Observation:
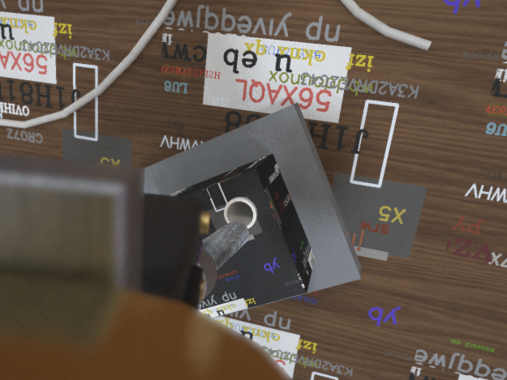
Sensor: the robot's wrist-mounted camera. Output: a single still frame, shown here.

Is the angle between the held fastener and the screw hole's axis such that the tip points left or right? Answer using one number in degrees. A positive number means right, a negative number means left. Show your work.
Tip at [236, 233]
50 mm back along its center line: [200, 262]
If it were straight, that would be at [198, 282]
The difference has a component of 1.7 px right
At about 2.79 px/mm, that's 1.7 / 2.79 = 0.6 mm
Its rear end leans asin(0.6 / 50) = 1° that way, so its tip points left
Answer: -1
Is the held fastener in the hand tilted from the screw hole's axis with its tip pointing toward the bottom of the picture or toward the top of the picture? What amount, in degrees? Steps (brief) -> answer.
Tip at [236, 233]
50 mm back along its center line: [200, 262]
If it were straight, that would be at [198, 282]
The difference has a component of 19.3 px toward the top of the picture
At about 2.68 px/mm, that's 19.3 / 2.68 = 7.2 mm
Its rear end leans asin(7.2 / 50) = 8° that way, so its tip points toward the bottom of the picture
Answer: Down, 8 deg
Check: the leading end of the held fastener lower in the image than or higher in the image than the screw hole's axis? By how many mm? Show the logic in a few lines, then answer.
Tip at [236, 233], screw hole at [239, 214]
Gap along the axis ≈ 12.1 mm
Pushed straight in, it lands at [243, 224]
Its miss has a component of 9.9 px toward the bottom of the picture
Scale that way ≈ 1.97 px/mm
Offset = 9.9 / 1.97 = 5.0 mm
Answer: Lower, 5.0 mm
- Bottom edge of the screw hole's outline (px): [239, 227]
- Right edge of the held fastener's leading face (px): [249, 234]
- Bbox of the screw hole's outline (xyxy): [226, 201, 253, 227]
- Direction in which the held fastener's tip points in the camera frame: [0.23, -0.14, 0.96]
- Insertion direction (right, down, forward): [0.24, -0.28, 0.93]
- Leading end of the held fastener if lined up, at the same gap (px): [233, 222]
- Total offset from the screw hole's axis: 5.3 mm
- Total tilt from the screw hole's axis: 8 deg
